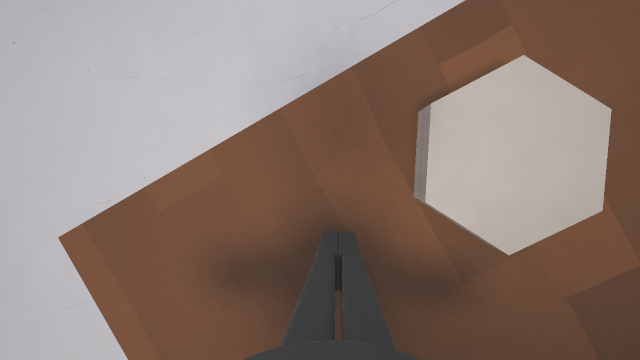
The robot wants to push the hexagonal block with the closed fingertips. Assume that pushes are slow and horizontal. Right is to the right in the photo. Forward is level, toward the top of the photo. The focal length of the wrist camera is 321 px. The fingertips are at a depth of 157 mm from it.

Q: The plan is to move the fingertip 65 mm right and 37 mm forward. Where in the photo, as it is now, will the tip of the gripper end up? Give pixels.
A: [475, 173]

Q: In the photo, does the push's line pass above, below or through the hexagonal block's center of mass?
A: Through it

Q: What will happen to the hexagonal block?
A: It slides along with almost no turn.

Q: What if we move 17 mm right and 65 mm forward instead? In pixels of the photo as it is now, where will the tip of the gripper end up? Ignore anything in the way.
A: [374, 115]
